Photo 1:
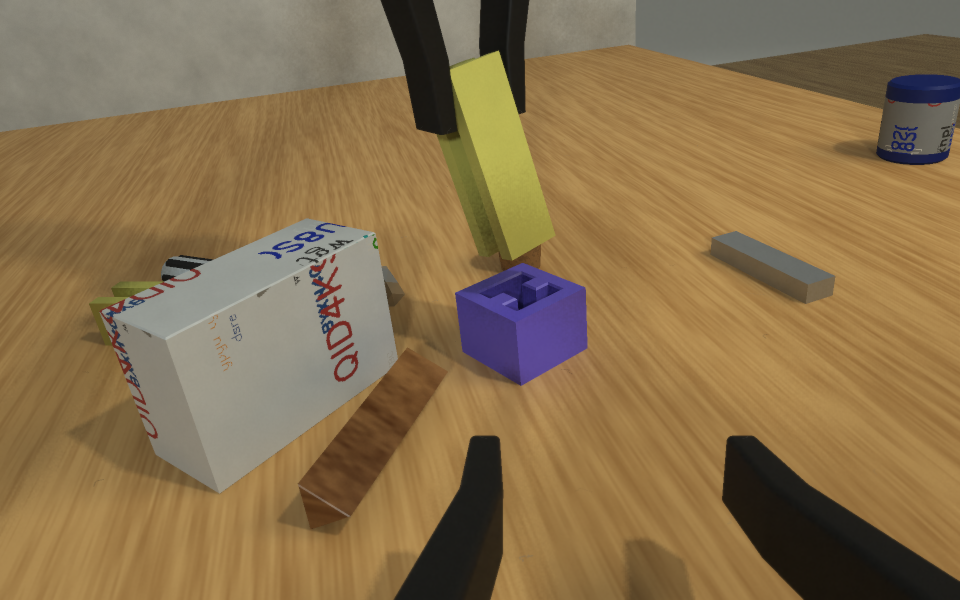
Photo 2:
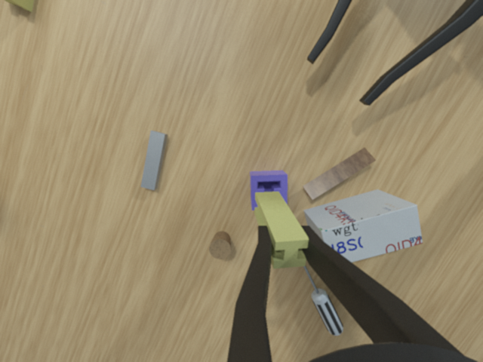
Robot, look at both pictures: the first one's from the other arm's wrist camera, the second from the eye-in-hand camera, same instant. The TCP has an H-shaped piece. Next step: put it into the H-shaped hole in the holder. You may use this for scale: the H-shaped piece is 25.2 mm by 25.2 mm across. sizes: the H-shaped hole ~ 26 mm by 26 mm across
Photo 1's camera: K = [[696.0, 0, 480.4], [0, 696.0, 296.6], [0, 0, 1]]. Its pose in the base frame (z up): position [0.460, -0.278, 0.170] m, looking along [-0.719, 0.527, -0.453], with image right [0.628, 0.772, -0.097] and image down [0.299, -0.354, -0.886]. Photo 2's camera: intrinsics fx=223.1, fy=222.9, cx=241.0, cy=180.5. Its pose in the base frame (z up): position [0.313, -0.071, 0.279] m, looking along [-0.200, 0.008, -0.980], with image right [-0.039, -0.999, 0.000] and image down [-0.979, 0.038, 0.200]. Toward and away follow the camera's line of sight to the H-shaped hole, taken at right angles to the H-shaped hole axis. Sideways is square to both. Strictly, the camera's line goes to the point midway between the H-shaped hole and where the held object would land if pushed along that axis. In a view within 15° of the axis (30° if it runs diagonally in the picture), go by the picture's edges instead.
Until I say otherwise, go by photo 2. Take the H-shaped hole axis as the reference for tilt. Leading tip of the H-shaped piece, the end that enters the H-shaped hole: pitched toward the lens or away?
Toward the lens
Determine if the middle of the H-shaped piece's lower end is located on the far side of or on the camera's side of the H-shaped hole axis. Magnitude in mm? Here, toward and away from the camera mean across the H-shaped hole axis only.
far side, 4 mm
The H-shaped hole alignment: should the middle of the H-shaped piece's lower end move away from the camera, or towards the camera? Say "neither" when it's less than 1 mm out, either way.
towards
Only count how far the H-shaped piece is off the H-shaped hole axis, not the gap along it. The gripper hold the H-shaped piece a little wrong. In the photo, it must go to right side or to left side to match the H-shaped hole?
Right side
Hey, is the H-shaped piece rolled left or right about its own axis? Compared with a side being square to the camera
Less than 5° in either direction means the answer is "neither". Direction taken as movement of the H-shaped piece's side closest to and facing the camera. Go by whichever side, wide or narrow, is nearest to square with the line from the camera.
right
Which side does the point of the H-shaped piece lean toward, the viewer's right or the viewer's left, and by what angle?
The viewer's left, 2°
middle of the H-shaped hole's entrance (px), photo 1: (519, 290)
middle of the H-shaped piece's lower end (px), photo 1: (516, 245)
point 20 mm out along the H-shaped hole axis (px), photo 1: (516, 248)
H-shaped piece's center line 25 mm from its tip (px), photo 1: (499, 193)
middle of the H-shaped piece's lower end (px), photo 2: (266, 202)
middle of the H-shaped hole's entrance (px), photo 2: (269, 192)
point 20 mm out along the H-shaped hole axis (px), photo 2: (271, 197)
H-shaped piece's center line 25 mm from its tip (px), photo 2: (272, 214)
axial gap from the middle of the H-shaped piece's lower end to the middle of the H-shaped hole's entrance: 18 mm
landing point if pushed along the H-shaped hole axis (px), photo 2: (264, 197)
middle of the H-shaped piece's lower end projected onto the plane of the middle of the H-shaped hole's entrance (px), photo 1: (519, 282)
